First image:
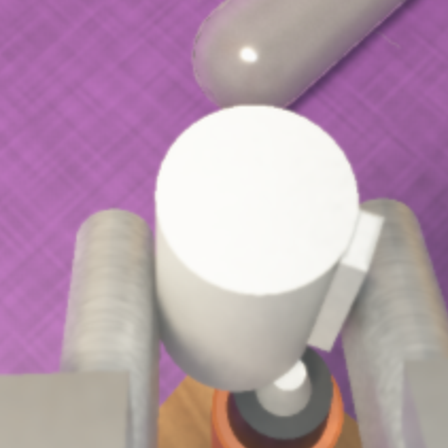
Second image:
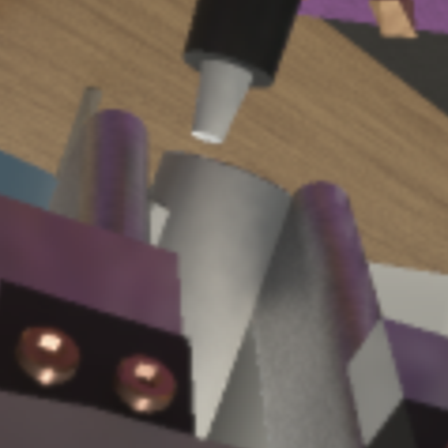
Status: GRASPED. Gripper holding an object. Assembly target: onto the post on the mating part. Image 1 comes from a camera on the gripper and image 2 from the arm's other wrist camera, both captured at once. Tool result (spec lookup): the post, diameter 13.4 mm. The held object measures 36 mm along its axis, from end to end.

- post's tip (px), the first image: x=287, y=372
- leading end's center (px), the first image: x=234, y=314
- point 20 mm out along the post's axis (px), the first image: x=299, y=330
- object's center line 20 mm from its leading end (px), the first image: x=245, y=256
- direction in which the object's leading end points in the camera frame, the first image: [-0.01, 0.44, 0.90]
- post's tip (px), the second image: x=206, y=137
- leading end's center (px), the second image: x=227, y=174
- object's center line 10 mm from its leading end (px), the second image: x=201, y=246
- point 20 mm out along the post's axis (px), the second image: x=158, y=291
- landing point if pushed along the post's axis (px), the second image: x=232, y=158
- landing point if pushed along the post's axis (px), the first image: x=233, y=319
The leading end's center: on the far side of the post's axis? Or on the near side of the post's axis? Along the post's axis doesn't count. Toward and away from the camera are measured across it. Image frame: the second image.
far side
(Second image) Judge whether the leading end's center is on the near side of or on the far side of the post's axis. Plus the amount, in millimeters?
8 mm to the far side
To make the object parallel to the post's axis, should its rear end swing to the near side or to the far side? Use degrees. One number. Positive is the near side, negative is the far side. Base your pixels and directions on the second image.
2
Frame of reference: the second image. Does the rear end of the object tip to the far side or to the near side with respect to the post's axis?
far side
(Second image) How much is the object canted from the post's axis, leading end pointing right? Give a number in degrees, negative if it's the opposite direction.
3
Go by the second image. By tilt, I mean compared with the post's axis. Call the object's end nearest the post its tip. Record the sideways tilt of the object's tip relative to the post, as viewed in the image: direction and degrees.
Right, 3°
